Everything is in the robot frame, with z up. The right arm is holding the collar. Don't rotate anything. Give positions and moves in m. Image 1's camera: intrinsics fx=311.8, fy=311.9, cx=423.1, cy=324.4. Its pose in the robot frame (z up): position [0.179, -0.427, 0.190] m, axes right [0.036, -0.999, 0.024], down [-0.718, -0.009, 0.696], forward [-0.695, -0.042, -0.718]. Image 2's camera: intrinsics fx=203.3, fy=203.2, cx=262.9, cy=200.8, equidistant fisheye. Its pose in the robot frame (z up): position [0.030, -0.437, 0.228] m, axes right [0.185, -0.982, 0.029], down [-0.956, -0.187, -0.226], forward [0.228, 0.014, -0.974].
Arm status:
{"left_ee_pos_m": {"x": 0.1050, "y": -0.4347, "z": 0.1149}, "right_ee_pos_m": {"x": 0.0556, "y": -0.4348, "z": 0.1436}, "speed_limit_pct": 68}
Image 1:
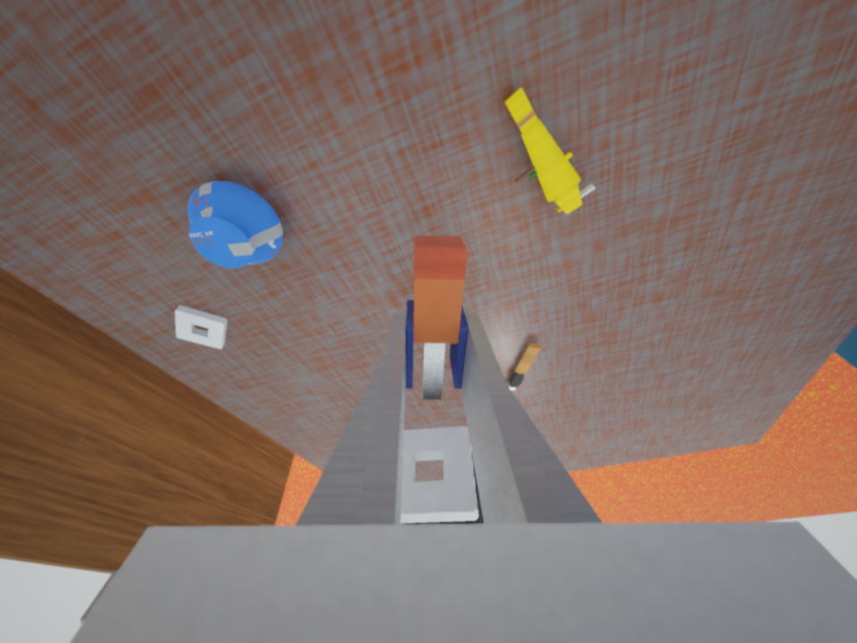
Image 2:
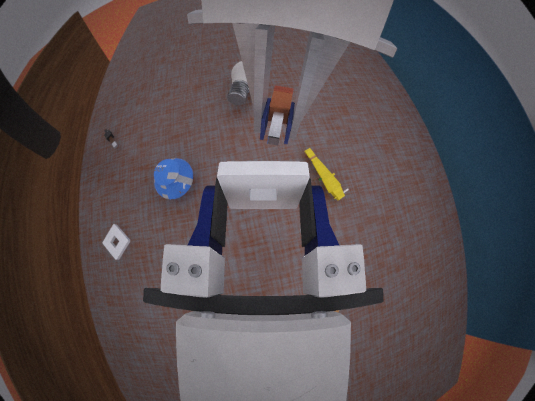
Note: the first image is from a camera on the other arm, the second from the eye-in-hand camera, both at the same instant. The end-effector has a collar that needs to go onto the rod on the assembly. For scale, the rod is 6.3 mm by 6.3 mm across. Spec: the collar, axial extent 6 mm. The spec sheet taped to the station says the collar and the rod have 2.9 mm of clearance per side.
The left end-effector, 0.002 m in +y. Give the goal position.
{"x": 0.1050, "y": -0.4327, "z": 0.1149}
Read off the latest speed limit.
68%
